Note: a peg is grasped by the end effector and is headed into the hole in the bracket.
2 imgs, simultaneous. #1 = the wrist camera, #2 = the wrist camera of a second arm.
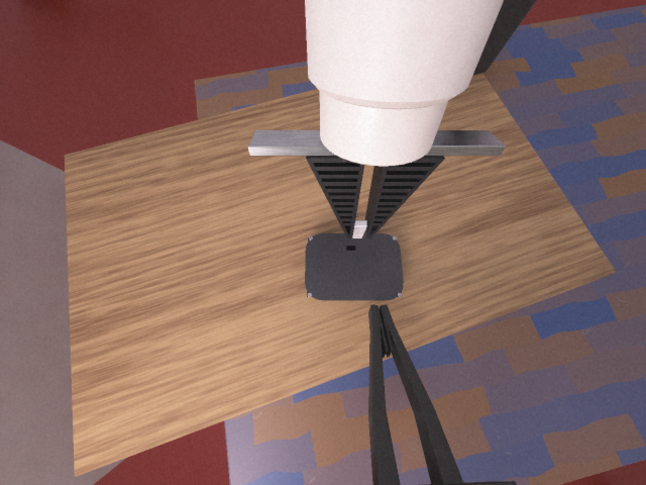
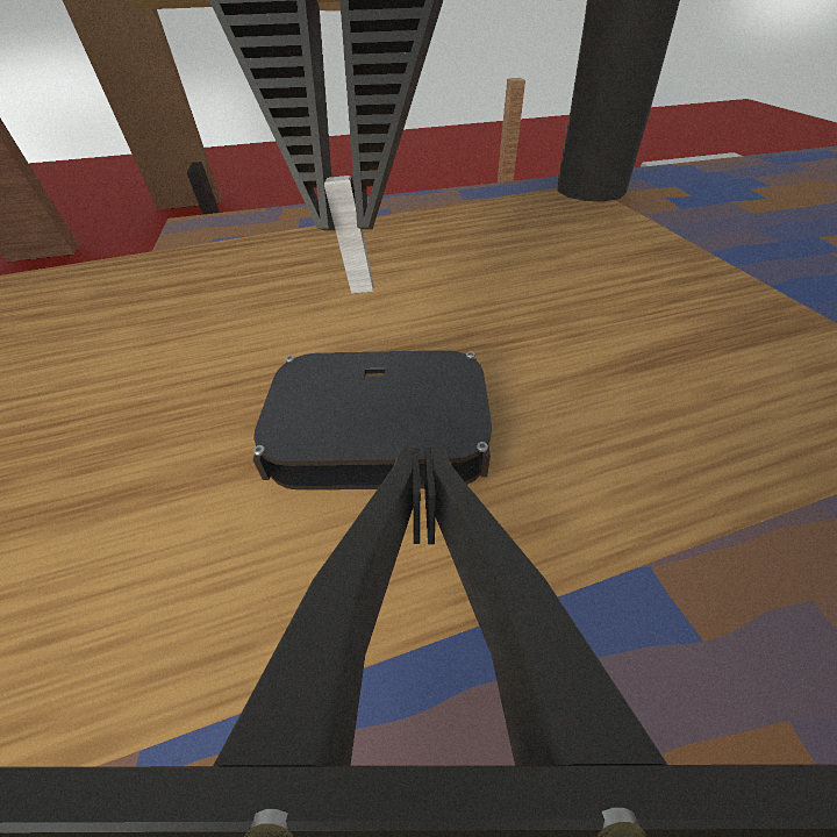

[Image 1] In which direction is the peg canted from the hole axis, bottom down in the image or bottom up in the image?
up
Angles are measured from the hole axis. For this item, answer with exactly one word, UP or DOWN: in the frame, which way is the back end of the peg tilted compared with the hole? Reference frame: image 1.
DOWN
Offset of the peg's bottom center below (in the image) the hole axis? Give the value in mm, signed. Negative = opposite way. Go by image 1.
-1.3
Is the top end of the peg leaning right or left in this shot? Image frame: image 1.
Left.
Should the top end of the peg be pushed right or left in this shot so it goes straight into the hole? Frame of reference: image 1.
Right.
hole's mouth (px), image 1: (351,247)
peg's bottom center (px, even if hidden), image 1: (356,236)
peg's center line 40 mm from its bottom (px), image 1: (360,224)
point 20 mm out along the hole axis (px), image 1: (353,243)
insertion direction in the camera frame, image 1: [0.00, 0.27, 0.96]
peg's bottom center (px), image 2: (362,290)
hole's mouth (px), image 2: (374,372)
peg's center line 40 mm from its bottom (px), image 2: (340,192)
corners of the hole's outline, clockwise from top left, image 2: (365,368), (384,368), (383,375), (364,375)
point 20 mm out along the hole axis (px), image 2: (370,339)
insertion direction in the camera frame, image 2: [0.03, 0.69, 0.72]
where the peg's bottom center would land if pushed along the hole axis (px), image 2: (373,370)
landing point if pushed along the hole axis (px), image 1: (350,246)
